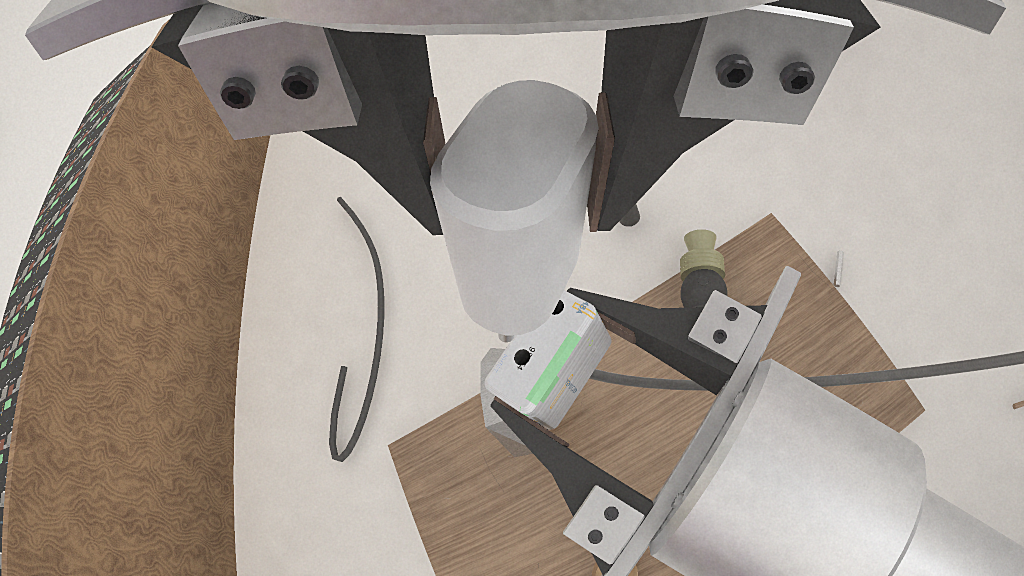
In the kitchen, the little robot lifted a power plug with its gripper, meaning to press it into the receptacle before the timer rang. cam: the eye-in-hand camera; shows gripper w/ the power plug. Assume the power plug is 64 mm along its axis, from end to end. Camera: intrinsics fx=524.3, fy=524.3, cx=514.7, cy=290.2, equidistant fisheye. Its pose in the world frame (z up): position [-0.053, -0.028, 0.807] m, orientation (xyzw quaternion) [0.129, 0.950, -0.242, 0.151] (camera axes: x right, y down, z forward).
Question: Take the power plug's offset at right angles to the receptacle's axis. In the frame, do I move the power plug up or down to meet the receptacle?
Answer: up
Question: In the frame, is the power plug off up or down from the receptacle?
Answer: down
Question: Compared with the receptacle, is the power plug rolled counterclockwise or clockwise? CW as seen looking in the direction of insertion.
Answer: Counterclockwise
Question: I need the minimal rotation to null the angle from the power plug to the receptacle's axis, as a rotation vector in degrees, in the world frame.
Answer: [3, 18, 0]
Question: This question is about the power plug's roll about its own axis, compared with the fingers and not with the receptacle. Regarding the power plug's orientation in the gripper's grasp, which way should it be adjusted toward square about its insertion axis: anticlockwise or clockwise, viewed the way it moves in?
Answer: Anticlockwise
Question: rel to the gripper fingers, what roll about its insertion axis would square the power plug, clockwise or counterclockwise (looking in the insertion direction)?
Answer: counterclockwise
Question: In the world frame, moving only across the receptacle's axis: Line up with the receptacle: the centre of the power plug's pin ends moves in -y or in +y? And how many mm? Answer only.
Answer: 2.8 mm -y
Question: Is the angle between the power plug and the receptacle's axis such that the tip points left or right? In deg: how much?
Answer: 18.6 degrees left
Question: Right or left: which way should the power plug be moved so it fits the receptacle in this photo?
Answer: left
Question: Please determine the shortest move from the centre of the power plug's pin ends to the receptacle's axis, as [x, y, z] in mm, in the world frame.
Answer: [2.8, -2.8, 0.0]
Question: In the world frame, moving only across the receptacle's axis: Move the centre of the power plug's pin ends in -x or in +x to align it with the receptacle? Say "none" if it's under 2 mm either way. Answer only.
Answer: +x
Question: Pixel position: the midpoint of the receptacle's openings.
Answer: (539,331)
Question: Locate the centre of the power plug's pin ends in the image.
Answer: (522,305)
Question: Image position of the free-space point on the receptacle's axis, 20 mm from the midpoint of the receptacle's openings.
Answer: (517,307)
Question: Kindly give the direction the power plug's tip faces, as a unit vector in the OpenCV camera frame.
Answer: [0.02, 0.44, 0.90]
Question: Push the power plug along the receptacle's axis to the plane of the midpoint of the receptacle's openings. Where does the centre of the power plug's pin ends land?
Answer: (549,337)
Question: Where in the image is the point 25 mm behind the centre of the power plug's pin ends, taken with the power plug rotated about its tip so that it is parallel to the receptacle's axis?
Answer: (485,261)
